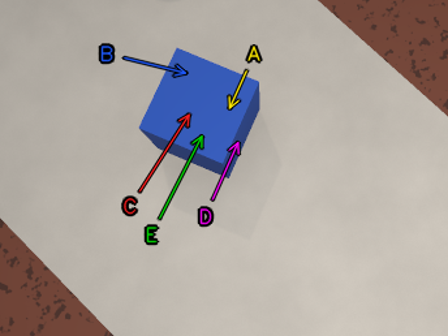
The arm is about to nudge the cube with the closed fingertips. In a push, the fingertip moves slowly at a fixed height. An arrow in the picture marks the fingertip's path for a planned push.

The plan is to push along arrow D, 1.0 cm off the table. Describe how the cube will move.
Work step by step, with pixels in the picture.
The push goes from [212, 199] to [238, 142].
In the picture, it goes mostly up.
The center of mass is at [204, 117]. Projected to the push's height, it's at [207, 125].
The push's line passes right of the center of mass.
Pushing up, right of the center of mass, turns it counterclockwise.
Answer: It slides, and turns counterclockwise by about 40° (seen from above).
